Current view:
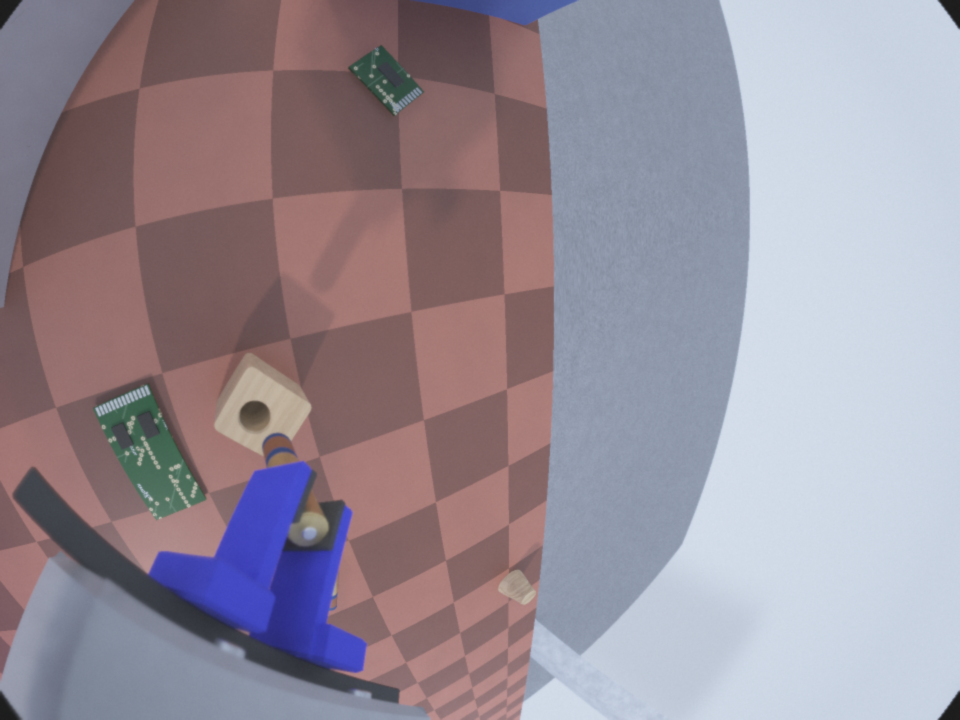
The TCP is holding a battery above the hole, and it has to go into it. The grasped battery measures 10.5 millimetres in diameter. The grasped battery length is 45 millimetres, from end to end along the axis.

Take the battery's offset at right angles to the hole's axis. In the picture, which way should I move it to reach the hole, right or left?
left

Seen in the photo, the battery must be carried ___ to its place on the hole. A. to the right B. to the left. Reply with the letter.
B

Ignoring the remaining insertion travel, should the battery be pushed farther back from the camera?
No.

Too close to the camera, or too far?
Too far.

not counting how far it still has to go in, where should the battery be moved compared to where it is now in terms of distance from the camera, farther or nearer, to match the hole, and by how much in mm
nearer, 6 mm
